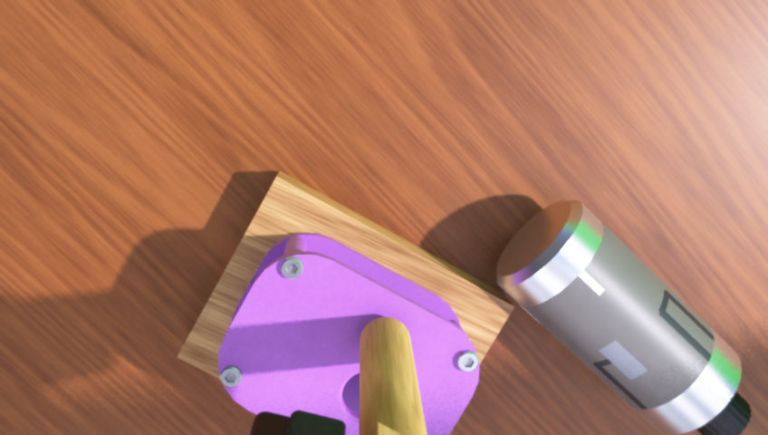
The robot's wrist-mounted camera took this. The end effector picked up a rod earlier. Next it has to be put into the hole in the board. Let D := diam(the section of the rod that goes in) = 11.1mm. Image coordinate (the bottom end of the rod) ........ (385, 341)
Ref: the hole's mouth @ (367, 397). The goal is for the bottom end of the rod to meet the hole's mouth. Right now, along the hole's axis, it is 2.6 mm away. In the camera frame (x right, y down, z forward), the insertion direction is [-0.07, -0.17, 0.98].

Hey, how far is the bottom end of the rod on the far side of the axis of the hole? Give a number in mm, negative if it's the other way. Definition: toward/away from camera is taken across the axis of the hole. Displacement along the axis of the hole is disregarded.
-13.1
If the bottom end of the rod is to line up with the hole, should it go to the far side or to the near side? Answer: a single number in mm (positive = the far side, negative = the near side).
13.1
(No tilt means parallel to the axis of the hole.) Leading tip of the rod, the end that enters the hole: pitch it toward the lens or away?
Away
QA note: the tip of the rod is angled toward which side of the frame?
Right
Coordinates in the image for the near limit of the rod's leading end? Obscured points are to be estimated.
(381, 317)
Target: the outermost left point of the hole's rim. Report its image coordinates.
(342, 401)
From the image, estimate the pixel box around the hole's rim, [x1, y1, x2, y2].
[342, 372, 392, 421]
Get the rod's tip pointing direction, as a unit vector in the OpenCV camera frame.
[-0.03, -0.20, 0.98]
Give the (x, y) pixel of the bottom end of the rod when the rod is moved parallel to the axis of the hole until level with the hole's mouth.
(384, 337)
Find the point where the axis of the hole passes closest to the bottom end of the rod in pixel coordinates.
(368, 401)
